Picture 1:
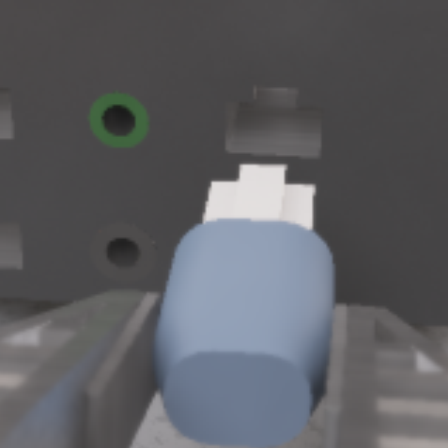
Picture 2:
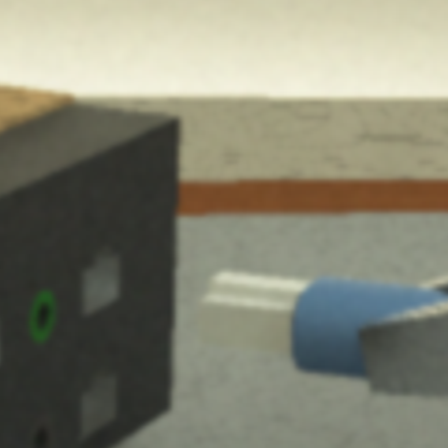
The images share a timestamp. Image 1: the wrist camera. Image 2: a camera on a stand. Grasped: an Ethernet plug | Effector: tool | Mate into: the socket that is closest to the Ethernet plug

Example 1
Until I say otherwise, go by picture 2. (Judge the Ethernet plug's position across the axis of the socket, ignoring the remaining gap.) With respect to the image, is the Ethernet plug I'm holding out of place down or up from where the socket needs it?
down
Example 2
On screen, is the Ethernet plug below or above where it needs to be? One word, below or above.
below
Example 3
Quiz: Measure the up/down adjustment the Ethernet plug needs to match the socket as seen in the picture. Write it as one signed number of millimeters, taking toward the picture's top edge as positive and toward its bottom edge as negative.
+1.6 mm
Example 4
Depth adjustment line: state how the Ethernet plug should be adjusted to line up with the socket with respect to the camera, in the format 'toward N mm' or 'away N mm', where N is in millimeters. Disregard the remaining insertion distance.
toward 0.7 mm
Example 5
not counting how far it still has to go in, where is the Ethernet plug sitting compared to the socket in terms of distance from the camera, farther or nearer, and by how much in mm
farther, 0.7 mm
